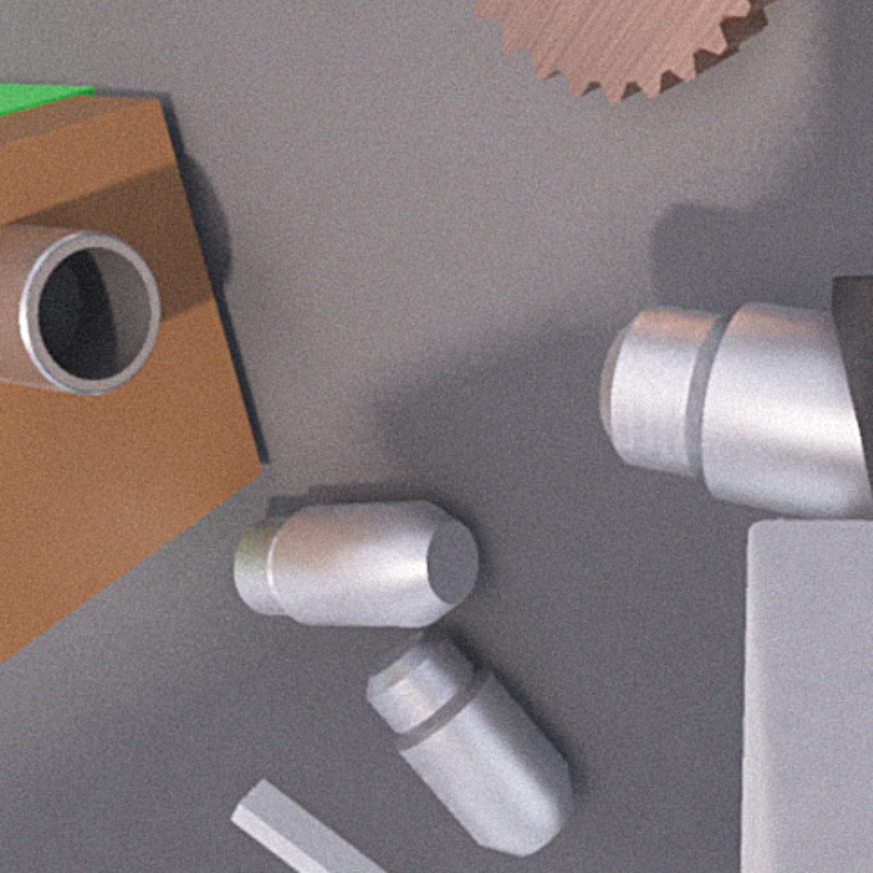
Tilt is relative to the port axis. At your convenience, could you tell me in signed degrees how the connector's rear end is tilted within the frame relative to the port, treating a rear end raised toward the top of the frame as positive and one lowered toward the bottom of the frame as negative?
-2°
